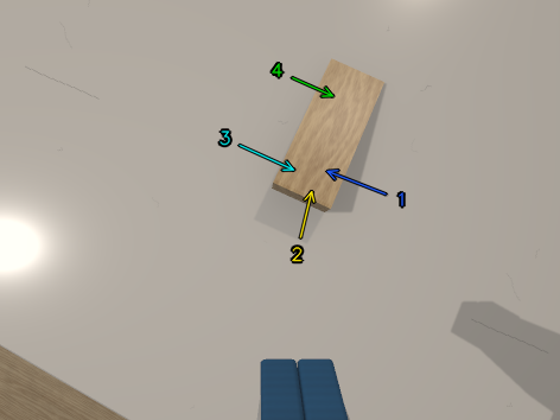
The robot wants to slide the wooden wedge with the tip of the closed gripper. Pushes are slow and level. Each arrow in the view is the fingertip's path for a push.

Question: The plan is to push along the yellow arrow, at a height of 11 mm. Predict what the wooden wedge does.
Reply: It slides along with almost no turn.
